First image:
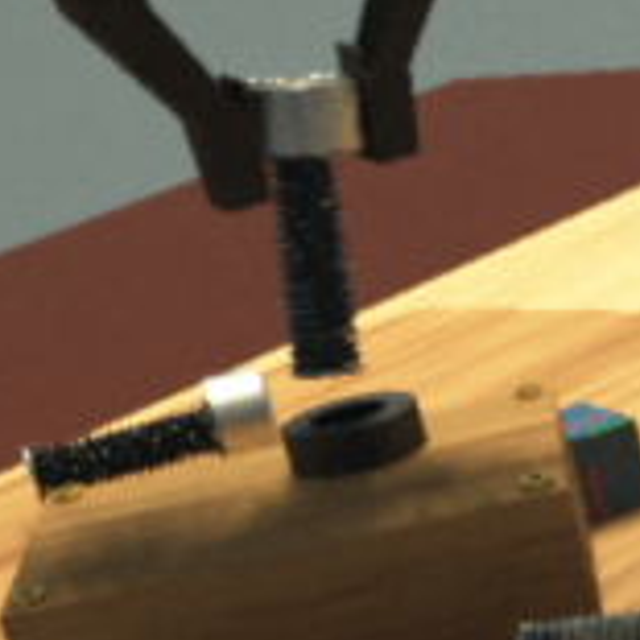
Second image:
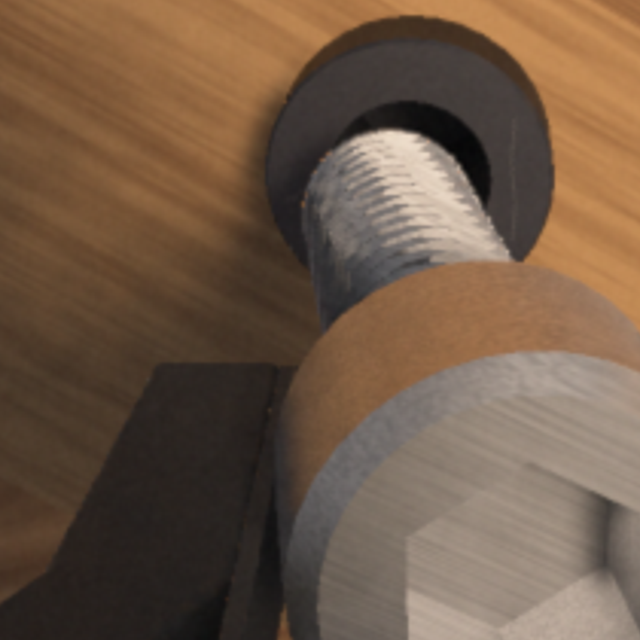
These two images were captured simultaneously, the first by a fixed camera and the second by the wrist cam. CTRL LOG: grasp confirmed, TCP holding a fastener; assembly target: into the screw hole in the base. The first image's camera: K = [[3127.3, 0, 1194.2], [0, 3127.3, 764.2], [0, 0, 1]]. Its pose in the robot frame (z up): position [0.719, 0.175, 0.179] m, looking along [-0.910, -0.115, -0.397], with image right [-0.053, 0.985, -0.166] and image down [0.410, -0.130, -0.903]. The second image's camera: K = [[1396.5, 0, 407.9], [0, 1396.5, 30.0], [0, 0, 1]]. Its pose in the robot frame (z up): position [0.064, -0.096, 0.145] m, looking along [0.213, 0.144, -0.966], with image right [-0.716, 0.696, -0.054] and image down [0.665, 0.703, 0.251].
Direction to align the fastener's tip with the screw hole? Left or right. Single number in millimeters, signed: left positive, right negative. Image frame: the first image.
-2
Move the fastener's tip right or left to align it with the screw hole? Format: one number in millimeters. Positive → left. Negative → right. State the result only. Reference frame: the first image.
-2
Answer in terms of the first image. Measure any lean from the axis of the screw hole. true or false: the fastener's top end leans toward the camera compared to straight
false
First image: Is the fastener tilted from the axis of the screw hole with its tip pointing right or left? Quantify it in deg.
Left, 9°
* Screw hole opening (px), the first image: [348, 413]
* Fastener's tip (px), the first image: [327, 374]
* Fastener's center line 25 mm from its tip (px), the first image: [312, 253]
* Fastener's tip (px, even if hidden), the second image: [385, 207]
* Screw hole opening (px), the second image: [408, 179]
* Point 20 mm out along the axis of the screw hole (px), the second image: [396, 262]
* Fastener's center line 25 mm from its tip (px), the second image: [425, 315]
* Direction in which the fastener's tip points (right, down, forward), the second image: [-0.14, -0.20, 0.97]
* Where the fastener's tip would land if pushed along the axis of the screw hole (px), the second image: [391, 174]
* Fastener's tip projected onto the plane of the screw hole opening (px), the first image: [339, 415]
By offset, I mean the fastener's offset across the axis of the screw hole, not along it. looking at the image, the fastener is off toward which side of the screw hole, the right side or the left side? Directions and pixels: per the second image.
the left side
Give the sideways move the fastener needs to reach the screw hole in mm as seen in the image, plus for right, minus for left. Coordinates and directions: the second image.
+2 mm
